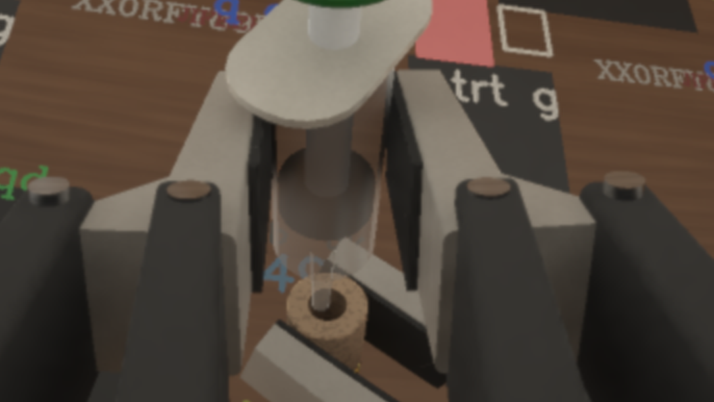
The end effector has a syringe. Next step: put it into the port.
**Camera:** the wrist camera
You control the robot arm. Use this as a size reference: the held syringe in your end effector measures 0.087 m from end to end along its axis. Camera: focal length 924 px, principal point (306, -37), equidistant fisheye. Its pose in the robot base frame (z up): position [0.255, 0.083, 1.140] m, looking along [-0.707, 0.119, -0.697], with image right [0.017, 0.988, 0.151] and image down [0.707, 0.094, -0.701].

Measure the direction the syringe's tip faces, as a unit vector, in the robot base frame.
[0.14, 0.13, -0.98]
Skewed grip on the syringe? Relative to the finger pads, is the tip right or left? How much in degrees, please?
Left, 1°
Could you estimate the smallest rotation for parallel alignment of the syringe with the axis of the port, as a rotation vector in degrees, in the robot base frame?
[0, 0, 0]
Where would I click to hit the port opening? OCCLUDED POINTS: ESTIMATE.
(327, 304)
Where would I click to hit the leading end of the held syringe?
(320, 303)
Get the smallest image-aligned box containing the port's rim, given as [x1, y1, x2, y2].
[307, 288, 346, 321]
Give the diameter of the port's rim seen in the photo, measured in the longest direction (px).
39 px
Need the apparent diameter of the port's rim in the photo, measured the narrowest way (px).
32 px
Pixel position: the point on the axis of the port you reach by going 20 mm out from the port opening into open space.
(330, 247)
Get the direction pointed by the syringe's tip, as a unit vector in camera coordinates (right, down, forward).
[-0.02, 0.80, 0.60]
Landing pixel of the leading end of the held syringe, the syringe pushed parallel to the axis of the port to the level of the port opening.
(320, 304)
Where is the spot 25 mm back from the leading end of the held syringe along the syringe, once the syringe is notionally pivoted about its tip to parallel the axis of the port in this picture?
(324, 229)
